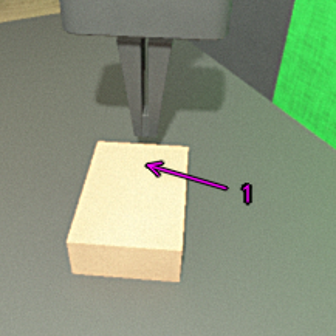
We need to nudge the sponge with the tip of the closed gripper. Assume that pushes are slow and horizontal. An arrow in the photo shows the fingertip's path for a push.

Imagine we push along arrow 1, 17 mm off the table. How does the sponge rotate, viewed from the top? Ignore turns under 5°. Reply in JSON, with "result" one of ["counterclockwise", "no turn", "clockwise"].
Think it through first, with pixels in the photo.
The push goes from (225, 188) to (148, 165).
In the photo, it goes mostly left.
The center of mass is at (134, 205).
The push's line passes above the center of mass.
Pushing left, above the center of mass, turns it counterclockwise.
Answer: {"result": "counterclockwise"}
